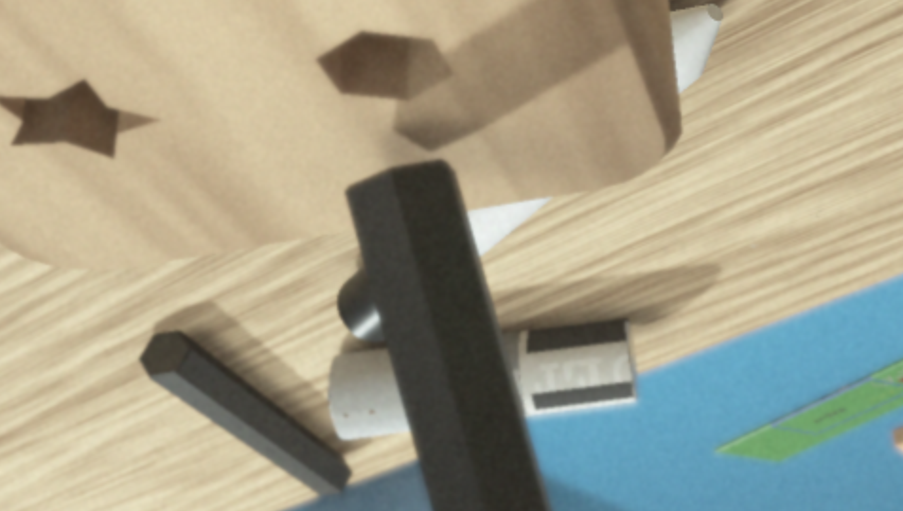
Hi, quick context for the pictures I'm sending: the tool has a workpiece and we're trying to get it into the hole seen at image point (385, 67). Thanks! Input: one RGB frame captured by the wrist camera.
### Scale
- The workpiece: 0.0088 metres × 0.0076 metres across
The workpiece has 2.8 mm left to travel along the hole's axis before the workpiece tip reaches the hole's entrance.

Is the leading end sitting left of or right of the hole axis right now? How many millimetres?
Right, 0.9 mm
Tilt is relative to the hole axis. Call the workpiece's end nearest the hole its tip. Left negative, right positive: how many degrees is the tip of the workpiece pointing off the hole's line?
-14.4°
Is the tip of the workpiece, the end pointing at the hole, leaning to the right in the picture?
No
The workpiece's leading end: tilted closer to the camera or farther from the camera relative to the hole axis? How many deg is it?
Closer, 16.3°
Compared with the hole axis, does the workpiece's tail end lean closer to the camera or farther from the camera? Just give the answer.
Farther
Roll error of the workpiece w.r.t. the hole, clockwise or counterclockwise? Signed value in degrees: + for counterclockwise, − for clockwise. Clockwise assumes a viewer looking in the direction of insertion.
-6.2
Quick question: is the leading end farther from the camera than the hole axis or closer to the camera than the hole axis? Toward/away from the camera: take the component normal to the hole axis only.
Farther
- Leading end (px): [399, 176]
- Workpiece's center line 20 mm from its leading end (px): [472, 437]
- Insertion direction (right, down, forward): [-0.13, -0.87, 0.47]
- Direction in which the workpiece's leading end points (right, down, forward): [-0.30, -0.94, 0.15]
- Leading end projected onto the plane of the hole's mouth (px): [399, 143]
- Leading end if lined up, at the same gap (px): [385, 101]
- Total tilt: 21.6°
